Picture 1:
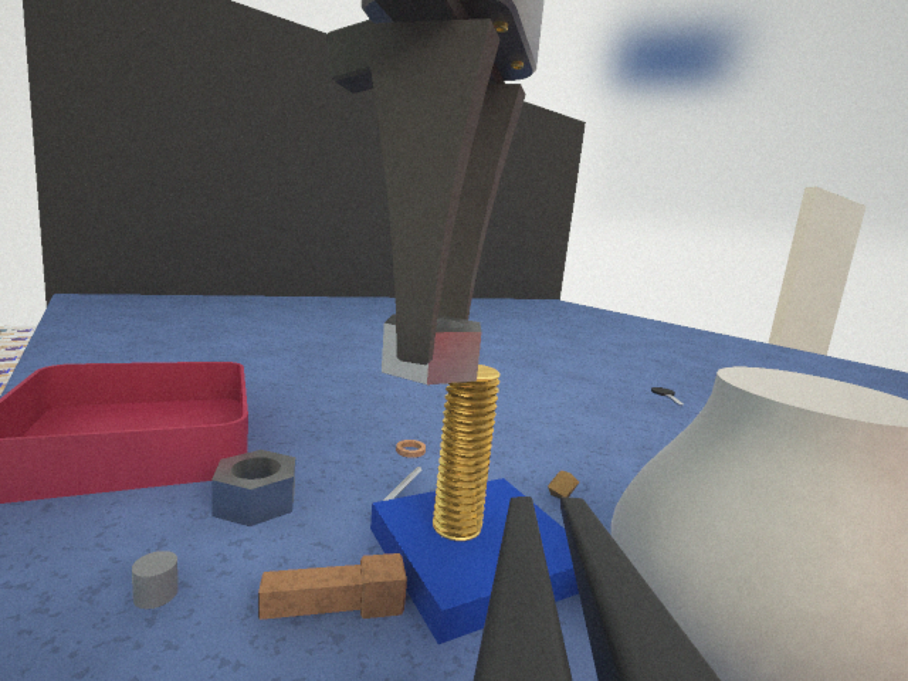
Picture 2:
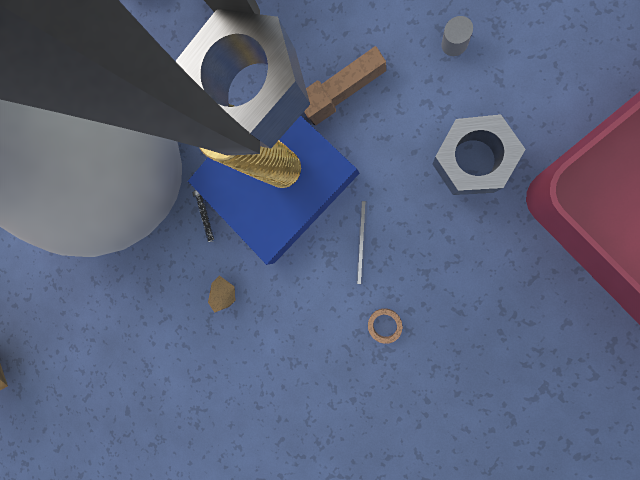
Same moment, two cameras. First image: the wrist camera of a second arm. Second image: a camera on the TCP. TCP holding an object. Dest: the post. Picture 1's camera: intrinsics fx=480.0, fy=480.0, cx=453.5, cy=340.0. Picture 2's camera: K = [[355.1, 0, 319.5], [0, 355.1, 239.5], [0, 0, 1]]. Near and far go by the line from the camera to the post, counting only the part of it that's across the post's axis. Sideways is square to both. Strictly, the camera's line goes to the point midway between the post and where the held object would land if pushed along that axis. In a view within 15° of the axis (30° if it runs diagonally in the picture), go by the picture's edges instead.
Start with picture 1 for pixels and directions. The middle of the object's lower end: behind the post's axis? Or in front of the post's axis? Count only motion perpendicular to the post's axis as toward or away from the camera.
in front
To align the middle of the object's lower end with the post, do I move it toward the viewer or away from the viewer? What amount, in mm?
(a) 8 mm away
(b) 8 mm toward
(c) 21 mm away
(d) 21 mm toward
a
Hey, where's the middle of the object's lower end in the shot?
(430, 369)
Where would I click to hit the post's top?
(474, 369)
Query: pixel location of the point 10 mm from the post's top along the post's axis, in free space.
(476, 347)
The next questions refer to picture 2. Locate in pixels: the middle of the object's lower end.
(257, 94)
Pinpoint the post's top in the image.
(220, 131)
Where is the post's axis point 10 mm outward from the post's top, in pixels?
(207, 123)
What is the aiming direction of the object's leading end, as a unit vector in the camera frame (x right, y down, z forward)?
[0.21, 0.00, 0.98]
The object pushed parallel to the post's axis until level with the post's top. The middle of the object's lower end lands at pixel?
(257, 95)
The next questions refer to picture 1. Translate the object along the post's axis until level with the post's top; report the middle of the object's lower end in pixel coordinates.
(430, 370)
